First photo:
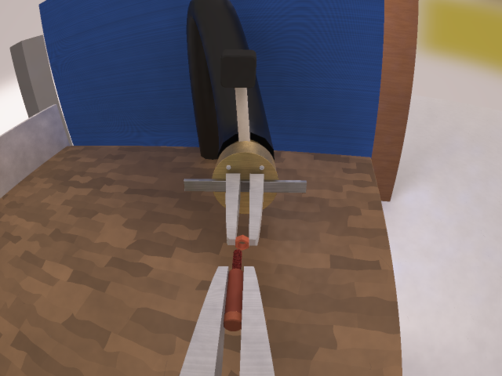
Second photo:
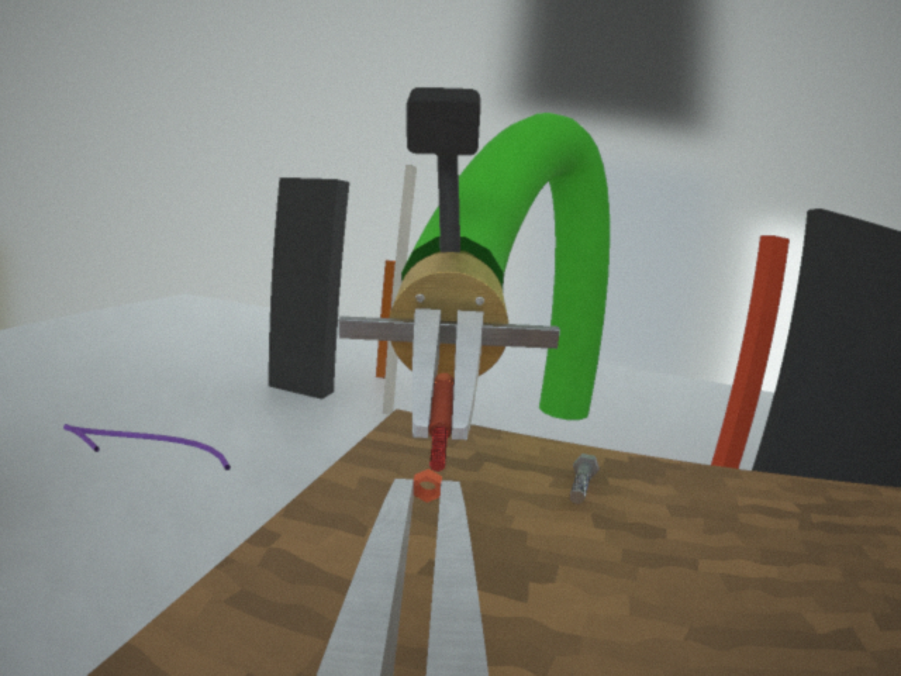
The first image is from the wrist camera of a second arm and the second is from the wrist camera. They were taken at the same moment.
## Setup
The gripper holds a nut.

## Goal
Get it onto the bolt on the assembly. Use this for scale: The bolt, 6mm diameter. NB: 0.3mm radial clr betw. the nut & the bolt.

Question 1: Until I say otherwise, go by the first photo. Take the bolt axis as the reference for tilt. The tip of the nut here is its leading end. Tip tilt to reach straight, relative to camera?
7.7° toward the camera.
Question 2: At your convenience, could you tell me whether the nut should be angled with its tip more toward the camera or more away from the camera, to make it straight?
Toward
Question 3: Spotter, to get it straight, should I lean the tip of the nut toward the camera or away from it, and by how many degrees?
Toward the camera, 7.7°
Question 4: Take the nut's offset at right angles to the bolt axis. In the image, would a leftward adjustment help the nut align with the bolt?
Yes
